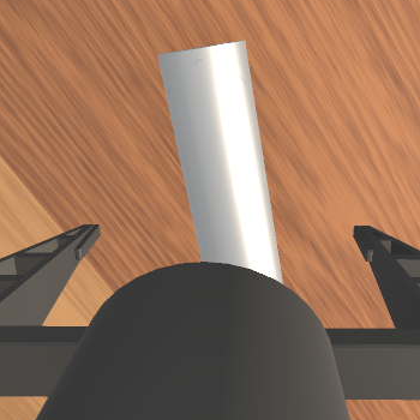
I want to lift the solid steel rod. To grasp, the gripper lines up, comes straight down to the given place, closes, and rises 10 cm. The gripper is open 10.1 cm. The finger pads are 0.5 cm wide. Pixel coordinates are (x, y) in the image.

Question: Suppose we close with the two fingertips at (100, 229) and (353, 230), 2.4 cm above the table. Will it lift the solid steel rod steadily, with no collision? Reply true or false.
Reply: false
